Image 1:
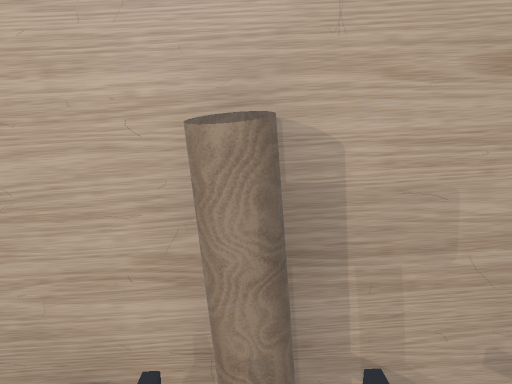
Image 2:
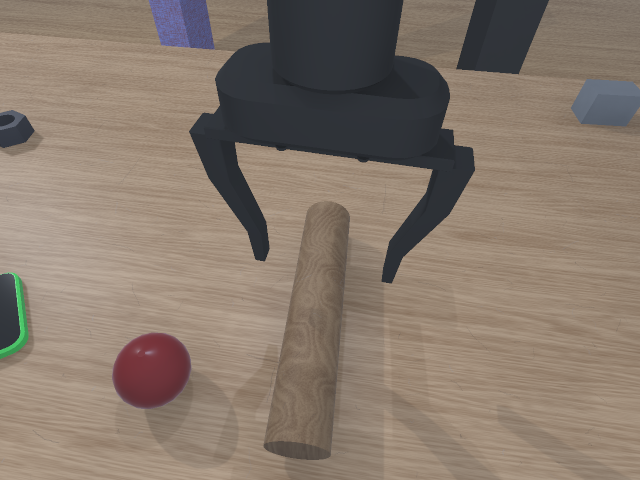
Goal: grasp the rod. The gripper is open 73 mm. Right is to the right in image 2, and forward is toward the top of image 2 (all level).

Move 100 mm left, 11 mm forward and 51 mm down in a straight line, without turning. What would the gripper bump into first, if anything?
Nothing
